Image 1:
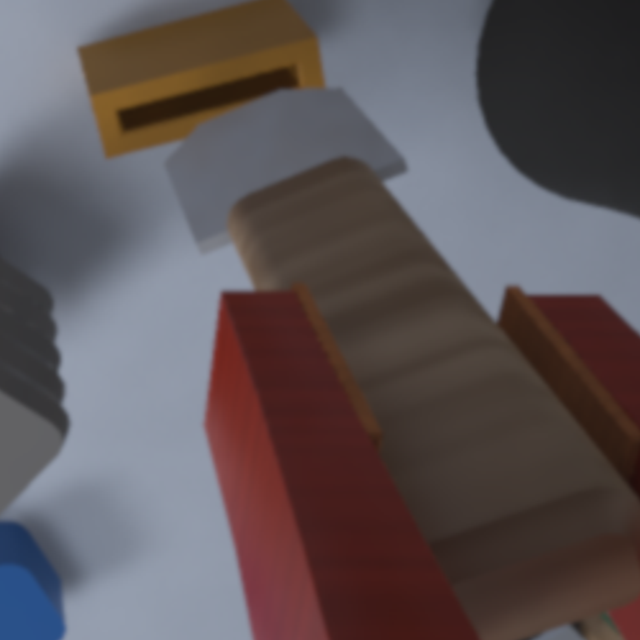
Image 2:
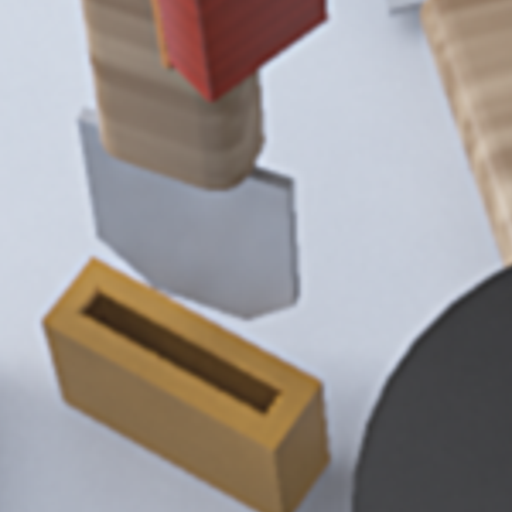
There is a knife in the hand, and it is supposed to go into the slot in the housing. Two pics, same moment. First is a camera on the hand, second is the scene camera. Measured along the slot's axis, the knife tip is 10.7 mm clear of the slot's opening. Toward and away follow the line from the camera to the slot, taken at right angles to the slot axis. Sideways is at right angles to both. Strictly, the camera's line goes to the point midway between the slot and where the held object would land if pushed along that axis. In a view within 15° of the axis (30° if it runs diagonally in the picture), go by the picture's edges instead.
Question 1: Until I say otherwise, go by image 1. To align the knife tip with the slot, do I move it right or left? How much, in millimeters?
3.1 mm left
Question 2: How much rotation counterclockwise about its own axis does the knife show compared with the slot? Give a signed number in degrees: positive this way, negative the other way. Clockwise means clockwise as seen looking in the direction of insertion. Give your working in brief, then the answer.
Across its tip, its midline runs from [200, 127] to [281, 92]
Matched to the slot, that would run from [198, 120] to [282, 99]
So it's rolled about 10° counterclockwise
Final answer: +10
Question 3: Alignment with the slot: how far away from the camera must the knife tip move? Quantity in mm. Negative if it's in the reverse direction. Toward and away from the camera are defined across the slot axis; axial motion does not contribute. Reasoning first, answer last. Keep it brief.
Image 1: tip at [240, 110], slot at [209, 99]
Image 2: tip at [201, 302], slot at [180, 350]
Let g be the gap along the axis, d the offset away from image 1's camera, and s the offset to the right in image 1
s ≈ 3.1 mm
In image 1 it looks 3.2 mm out along the axis: 0.43 g + 0.9 d - 0.02 s = 3.2
In image 2 it looks 5.0 mm out along the axis: 0.49 g - 0.76 d - 0.43 s = 5.0
Solving: g = 10.7 mm, d = -1.5 mm
Final answer: +1.5
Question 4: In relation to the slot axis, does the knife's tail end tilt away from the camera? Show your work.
If it were straight, the knife would be seen about 26° from end-on
It's seen about 24° from end-on
Its tail end leans 26 - 24 = 2° toward the camera, so its tip points away from the camera
Final answer: No
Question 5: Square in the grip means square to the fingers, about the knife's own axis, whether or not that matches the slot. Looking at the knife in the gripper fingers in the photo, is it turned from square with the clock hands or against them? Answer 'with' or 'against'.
against
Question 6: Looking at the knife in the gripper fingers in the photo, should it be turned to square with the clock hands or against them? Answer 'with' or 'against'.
with
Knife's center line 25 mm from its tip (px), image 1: [286, 184]
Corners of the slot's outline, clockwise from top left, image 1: [118, 111], [297, 64], [301, 87], [123, 133]
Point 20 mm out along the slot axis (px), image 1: [238, 157]
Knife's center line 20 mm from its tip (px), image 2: [191, 207]
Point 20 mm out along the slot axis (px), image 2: [164, 265]
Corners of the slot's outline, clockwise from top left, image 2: [98, 288], [282, 389], [265, 413], [80, 311]
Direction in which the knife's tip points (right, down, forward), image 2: [-0.04, 0.59, 0.80]
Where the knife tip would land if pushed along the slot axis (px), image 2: [209, 346]
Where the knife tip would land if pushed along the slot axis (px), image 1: [224, 81]
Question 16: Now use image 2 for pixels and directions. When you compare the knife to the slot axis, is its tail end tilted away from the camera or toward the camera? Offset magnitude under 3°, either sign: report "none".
none
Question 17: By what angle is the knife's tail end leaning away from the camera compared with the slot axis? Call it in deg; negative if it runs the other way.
+1
